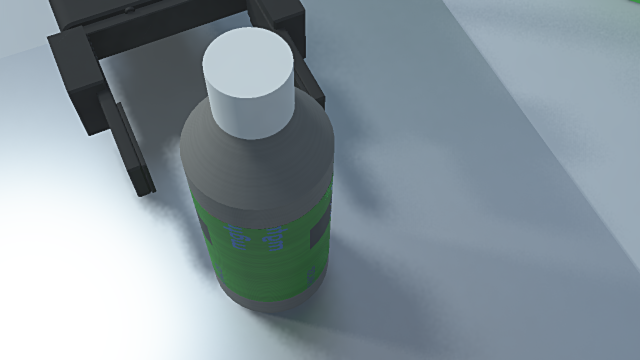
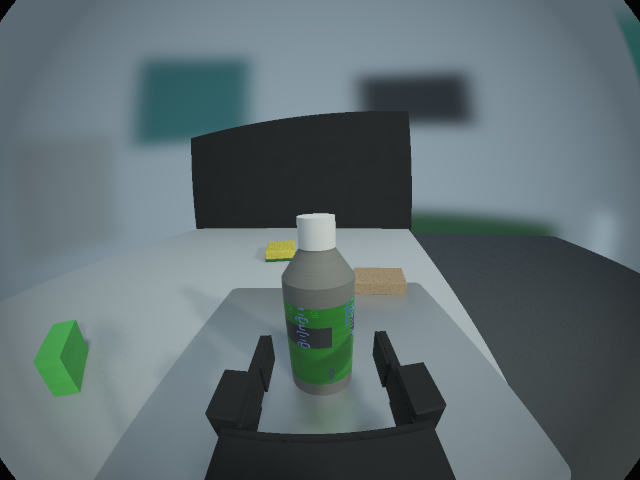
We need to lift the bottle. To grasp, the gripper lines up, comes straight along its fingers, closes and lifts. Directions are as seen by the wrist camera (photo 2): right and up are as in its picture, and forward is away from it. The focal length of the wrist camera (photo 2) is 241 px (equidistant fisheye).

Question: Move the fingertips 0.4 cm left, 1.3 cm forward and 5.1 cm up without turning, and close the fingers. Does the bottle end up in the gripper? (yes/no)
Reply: yes

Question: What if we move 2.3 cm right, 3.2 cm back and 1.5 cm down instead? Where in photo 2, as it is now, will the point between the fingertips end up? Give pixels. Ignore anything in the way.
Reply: (361, 386)

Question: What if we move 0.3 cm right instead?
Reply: (327, 346)
